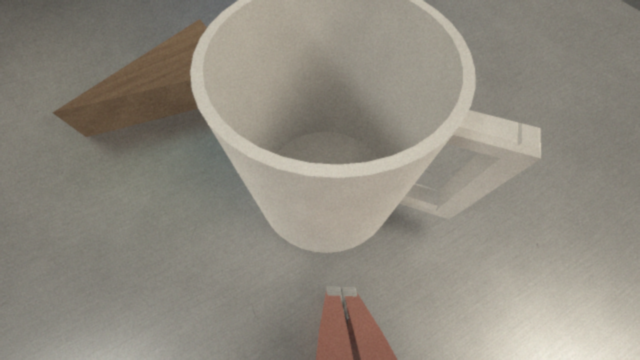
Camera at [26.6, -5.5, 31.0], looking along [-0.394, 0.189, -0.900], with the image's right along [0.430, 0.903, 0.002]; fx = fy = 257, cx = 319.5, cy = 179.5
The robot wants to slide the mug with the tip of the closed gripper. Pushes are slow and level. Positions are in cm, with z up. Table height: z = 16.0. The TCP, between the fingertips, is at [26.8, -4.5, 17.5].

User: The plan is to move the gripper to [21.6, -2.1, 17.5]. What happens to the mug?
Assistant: It slides along with almost no turn.
